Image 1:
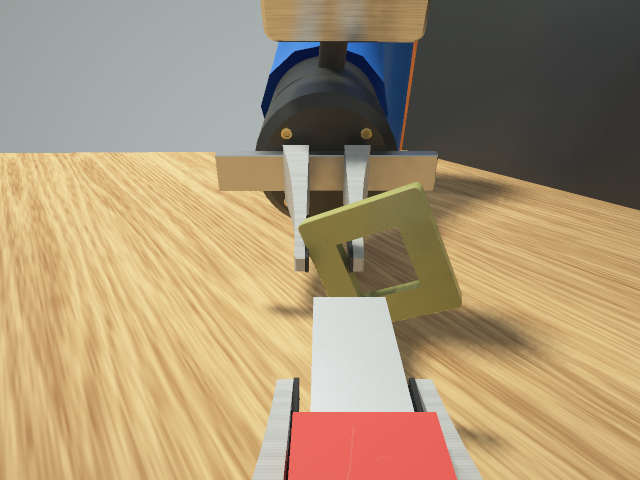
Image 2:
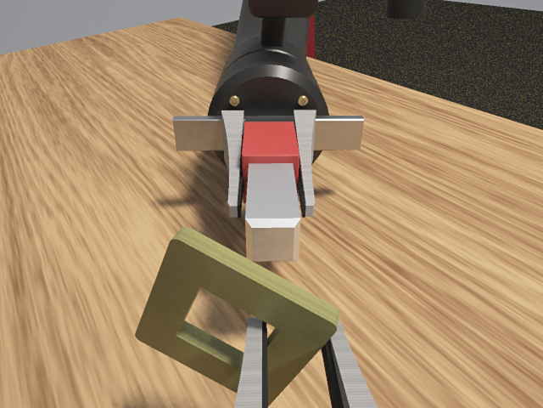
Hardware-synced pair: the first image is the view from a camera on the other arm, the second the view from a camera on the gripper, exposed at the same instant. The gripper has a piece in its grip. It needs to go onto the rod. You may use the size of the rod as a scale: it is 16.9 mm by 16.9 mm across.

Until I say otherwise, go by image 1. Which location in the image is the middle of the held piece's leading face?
(378, 265)

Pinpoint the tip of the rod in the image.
(348, 322)

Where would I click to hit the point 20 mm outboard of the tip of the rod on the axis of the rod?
(344, 284)

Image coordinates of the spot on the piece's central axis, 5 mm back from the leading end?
(380, 258)

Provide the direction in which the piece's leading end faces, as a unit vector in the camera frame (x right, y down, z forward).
[-0.29, 0.38, -0.88]

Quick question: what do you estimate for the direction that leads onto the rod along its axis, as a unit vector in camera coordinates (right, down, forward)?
[0.00, 0.39, -0.92]

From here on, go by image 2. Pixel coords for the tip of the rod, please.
(272, 244)

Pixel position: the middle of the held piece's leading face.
(232, 317)

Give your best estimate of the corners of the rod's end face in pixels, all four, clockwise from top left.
(251, 227), (294, 227), (293, 260), (252, 260)

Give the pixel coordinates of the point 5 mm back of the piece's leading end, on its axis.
(224, 332)

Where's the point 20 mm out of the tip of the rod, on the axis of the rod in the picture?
(274, 290)

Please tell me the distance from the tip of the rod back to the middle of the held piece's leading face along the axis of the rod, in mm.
30.1 mm

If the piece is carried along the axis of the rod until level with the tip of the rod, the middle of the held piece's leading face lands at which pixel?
(238, 242)

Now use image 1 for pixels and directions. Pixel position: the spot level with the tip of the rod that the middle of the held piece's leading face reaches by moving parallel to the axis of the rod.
(391, 319)

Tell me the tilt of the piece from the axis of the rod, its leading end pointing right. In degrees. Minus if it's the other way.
-16

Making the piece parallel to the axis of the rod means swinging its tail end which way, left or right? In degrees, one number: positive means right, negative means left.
-16

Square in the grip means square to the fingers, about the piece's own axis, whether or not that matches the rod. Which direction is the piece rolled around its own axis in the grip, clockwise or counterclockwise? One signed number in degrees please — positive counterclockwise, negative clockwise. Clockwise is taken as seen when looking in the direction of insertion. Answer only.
-24

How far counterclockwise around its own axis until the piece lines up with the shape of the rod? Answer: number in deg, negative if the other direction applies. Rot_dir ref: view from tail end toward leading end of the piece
+24

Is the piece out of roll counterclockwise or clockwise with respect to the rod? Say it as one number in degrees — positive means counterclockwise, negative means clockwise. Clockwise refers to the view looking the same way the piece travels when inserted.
-24

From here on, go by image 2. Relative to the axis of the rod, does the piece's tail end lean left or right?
Left

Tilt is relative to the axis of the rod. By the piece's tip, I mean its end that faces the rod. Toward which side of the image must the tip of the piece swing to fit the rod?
Left
